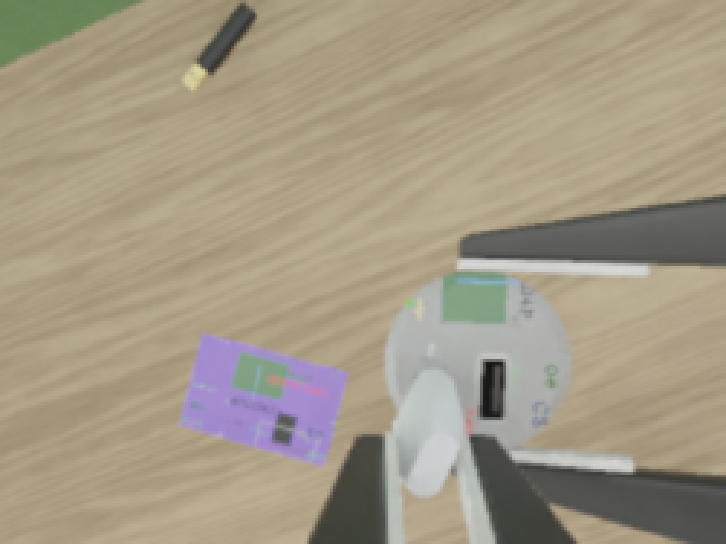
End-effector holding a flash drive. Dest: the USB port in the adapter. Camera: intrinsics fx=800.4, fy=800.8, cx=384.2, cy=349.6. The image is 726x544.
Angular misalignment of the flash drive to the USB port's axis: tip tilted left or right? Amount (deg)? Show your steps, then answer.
Tip at (419, 382)
30 mm back along its center line: (430, 451)
If it were straight, that would be at (406, 411)
The difference has a component of 23.8 px right
At about 5.93 px/mm, that's 23.8 / 5.93 = 4.0 mm
Its rear end leans asin(4.0 / 30) = 8° that way, so its tip points left
=> 8° left

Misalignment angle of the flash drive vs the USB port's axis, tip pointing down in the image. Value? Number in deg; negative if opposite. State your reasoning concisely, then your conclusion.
Tip at (419, 382)
30 mm back along its center line: (430, 451)
If it were straight, that would be at (406, 411)
The difference has a component of 40.6 px down in the image
At about 5.83 px/mm, that's 40.6 / 5.83 = 7.0 mm
Its rear end leans asin(7.0 / 30) = 13° that way, so its tip points up in the image
=> -13

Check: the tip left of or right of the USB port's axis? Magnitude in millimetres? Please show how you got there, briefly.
Tip at (419, 382), USB port at (492, 389)
Gap along the axis ≈ 2.3 mm
Pushed straight in, it lands at (420, 381)
Its miss has a component of 72.1 px left
Scale that way ≈ 4.87 px/mm
Offset = 72.1 / 4.87 = 14.8 mm
=> 14.8 mm left

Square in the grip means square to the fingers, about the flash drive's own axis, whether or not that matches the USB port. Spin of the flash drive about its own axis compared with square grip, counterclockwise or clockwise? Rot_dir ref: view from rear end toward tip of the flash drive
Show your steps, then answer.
Across its tip, its midline runs from (409, 378) to (429, 386)
Square in the fingers, that would run from (408, 382) to (430, 382)
So it's rolled about 22° clockwise
=> clockwise

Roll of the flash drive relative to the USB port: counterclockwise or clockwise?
clockwise

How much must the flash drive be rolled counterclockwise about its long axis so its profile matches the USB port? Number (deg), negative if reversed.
+22

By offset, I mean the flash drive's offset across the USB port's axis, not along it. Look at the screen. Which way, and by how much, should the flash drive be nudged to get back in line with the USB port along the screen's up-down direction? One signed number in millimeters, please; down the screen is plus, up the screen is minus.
+1.4 mm

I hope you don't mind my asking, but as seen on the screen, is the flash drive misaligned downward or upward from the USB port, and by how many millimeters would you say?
Upward, 1.4 mm
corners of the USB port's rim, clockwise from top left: (481, 358), (506, 359), (503, 420), (478, 418)
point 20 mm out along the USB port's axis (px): (494, 407)
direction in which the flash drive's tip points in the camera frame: [-0.02, -0.35, 0.94]
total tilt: 16°
